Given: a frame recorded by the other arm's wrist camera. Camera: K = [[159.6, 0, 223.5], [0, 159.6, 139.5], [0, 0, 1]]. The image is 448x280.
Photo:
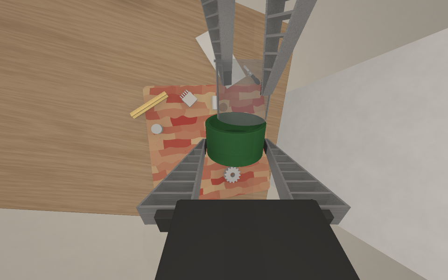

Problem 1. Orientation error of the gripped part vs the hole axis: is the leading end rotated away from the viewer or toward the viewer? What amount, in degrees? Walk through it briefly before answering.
If it were straight, the gripped part would be seen about 71° from end-on
It's seen about 73° from end-on
Its back end leans 73 - 71 = 2° away from the viewer, so its leading end points toward the viewer
Answer: 2° toward
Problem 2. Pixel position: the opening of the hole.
x=235, y=121
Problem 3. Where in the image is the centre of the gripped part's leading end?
x=241, y=117
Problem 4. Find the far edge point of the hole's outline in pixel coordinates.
x=236, y=112
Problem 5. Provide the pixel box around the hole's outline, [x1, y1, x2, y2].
[209, 113, 262, 131]
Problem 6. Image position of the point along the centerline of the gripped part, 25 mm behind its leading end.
x=243, y=92
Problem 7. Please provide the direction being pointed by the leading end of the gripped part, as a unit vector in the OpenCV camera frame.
[-0.01, 0.90, 0.43]
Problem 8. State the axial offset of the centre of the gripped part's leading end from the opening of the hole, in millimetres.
2.4
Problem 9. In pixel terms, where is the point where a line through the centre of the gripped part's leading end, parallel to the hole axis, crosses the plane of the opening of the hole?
x=241, y=119
